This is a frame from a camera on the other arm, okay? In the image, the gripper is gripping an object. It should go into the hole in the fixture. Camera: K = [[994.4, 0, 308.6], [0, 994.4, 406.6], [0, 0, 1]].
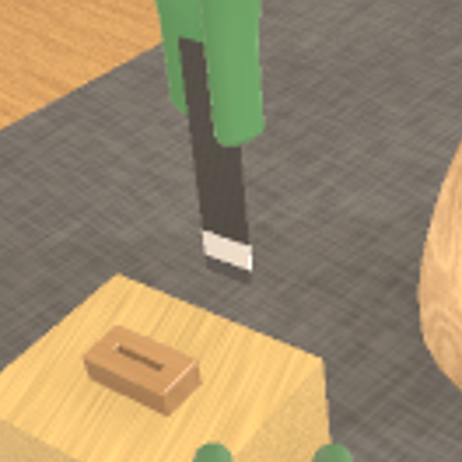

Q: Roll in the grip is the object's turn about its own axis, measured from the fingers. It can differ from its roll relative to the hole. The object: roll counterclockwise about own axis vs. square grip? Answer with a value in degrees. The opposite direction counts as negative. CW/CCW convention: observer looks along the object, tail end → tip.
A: +23.4
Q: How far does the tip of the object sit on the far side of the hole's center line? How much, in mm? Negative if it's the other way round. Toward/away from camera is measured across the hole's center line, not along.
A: +18
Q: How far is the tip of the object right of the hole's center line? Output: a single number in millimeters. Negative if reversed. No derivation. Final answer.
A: +22
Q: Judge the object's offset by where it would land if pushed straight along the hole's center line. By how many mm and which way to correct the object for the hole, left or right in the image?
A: 22 mm left
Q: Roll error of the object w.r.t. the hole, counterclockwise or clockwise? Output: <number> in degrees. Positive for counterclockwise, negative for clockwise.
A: +2.0
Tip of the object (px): [230, 276]
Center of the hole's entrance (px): [138, 357]
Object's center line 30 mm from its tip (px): [216, 149]
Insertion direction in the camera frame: [0.08, 0.68, 0.73]
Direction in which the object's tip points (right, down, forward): [0.03, 0.71, 0.71]
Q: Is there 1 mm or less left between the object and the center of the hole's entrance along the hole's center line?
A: Yes
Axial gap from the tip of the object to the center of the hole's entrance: 0 mm
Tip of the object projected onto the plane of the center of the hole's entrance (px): [230, 277]
